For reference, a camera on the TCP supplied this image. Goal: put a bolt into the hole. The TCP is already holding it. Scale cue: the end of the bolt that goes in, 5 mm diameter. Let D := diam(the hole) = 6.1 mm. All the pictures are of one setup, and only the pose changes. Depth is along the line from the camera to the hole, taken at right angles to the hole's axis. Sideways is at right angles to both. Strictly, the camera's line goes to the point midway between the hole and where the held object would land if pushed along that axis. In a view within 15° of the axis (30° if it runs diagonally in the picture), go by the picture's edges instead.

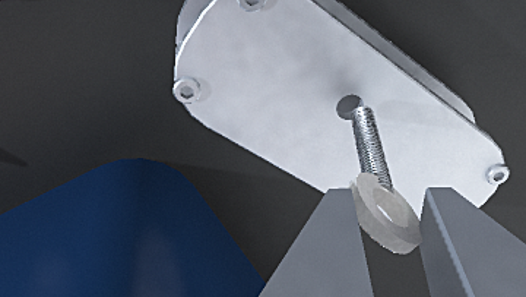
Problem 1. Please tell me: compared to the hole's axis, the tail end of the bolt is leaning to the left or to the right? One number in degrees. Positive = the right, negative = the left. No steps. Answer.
-6

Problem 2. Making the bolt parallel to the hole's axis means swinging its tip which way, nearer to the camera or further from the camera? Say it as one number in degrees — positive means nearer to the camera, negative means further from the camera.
3

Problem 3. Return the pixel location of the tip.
[362, 115]

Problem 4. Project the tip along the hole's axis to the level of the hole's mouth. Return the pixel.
[357, 106]

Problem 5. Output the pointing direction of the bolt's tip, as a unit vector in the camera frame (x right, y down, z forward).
[-0.01, -0.65, 0.76]

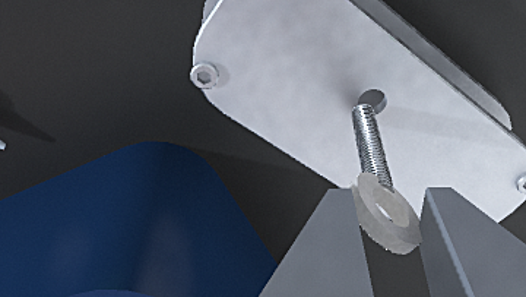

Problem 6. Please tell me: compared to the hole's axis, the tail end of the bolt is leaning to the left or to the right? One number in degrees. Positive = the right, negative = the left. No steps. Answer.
0

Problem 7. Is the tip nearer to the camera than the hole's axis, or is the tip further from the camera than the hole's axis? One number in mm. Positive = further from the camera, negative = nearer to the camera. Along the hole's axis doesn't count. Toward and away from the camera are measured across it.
1.4

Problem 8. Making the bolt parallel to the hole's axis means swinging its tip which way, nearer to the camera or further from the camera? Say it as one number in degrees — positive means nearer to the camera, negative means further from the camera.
0

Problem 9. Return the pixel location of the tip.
[362, 113]

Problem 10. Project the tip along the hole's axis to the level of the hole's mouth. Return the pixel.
[362, 111]

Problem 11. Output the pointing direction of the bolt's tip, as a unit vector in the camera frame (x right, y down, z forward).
[-0.01, -0.66, 0.75]

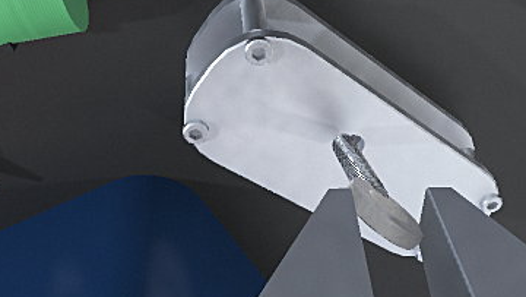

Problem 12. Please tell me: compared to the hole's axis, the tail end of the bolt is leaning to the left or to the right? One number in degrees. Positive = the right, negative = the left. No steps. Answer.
6

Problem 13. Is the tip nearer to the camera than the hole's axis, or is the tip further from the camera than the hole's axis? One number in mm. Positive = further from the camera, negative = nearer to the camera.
-4.3

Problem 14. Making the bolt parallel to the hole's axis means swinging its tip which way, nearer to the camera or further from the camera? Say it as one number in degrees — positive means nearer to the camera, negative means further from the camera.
16

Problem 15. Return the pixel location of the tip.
[342, 144]

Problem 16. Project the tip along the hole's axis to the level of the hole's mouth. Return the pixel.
[339, 133]

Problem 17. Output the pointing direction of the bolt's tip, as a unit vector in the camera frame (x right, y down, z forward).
[-0.12, -0.48, 0.87]

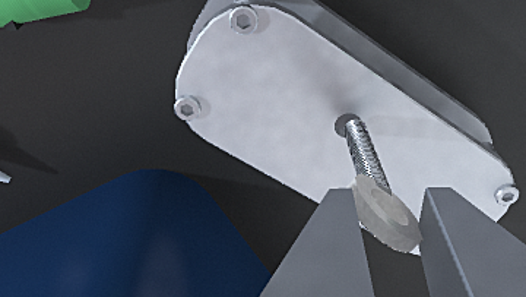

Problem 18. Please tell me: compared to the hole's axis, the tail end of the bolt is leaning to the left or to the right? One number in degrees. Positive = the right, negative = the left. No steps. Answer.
3

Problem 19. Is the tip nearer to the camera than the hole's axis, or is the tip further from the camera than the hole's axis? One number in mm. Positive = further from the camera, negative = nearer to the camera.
-0.6

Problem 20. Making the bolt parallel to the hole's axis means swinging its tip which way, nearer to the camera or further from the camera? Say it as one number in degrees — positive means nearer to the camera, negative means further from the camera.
5

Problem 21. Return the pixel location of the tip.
[355, 129]

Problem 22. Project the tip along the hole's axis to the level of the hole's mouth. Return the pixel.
[353, 122]

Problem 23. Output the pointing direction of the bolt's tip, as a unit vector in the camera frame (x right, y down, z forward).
[-0.04, -0.57, 0.82]

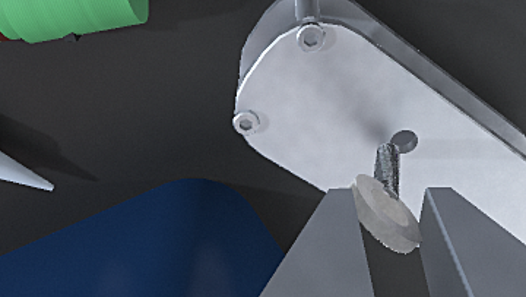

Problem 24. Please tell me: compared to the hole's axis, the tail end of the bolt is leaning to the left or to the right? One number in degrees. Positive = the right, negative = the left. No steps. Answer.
-5

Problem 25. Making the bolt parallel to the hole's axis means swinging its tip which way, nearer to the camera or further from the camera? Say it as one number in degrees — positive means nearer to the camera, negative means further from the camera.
18

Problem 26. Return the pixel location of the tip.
[388, 152]

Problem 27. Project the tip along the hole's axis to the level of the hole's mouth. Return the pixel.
[386, 146]

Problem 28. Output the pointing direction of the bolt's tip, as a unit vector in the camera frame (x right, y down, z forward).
[0.19, -0.43, 0.88]

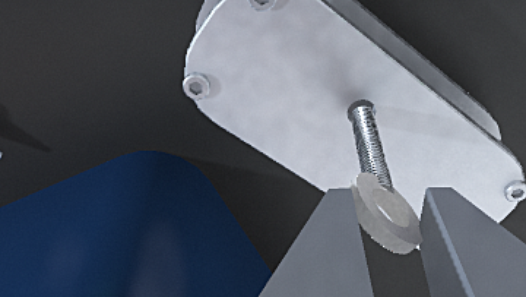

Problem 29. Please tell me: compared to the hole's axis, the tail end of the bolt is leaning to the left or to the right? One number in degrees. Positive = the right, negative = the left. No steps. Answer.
0

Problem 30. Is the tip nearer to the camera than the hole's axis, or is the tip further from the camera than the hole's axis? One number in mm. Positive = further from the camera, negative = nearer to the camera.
0.0

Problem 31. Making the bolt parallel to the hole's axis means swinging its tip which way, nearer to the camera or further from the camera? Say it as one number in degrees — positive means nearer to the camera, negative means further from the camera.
0

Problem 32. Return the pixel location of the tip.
[362, 115]

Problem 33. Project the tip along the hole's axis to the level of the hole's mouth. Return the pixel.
[361, 112]

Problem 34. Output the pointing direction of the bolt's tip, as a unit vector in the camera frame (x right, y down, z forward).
[-0.01, -0.65, 0.76]

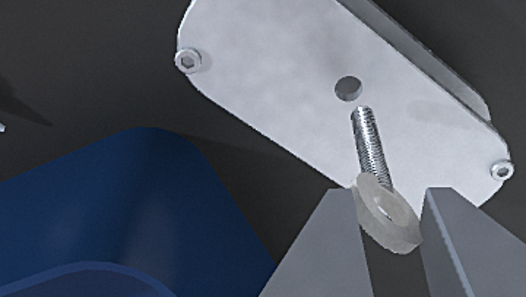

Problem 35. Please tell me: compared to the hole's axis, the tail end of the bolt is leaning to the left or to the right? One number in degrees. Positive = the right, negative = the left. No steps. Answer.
2

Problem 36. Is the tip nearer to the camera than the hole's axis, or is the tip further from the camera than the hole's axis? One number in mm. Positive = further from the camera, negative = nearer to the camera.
2.7

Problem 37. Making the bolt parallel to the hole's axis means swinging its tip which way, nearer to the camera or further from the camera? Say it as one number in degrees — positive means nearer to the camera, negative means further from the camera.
0

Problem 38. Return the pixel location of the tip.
[362, 115]

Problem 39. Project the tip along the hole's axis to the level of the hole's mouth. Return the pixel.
[359, 98]

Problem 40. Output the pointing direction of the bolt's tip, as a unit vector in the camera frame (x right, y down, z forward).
[-0.01, -0.65, 0.76]

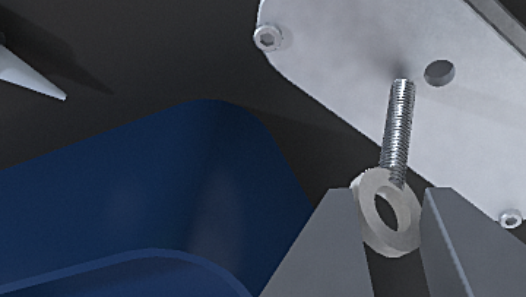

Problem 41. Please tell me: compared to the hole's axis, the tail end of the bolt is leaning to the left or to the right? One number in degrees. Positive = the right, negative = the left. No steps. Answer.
-9

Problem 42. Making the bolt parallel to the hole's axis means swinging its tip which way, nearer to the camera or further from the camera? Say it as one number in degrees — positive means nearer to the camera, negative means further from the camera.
-5

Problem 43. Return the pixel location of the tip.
[403, 87]

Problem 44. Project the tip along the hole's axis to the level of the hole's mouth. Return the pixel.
[402, 80]

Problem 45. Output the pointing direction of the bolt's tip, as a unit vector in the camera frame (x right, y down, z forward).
[0.21, -0.79, 0.58]
